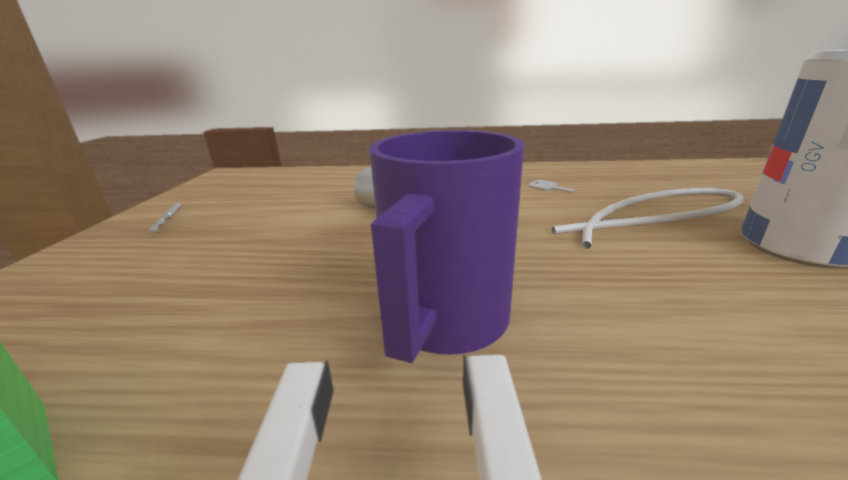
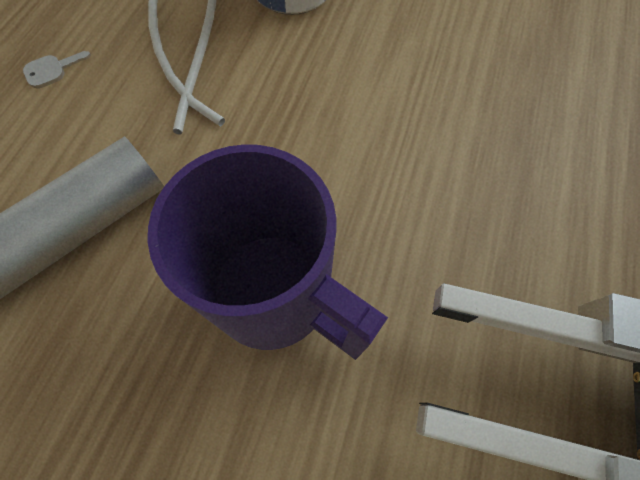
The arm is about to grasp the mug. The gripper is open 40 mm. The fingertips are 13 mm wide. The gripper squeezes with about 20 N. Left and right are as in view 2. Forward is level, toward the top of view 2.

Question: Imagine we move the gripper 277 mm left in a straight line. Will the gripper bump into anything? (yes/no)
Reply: yes
